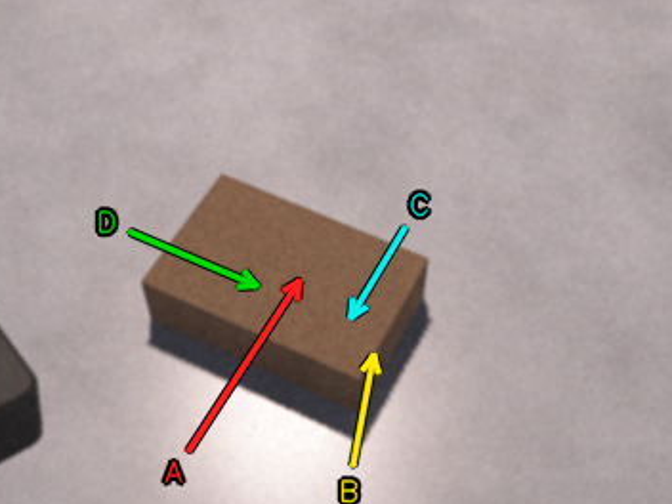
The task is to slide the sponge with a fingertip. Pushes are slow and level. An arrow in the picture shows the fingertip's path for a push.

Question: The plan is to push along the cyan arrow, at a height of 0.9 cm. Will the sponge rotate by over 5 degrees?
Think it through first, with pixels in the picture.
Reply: The push goes from [404, 228] to [351, 316].
In the picture, it goes mostly down.
The center of mass is at [287, 288]. Projected to the push's height, it's at [287, 294].
The push's line passes right of the center of mass.
Pushing down, right of the center of mass, turns it clockwise.
Answer: Yes
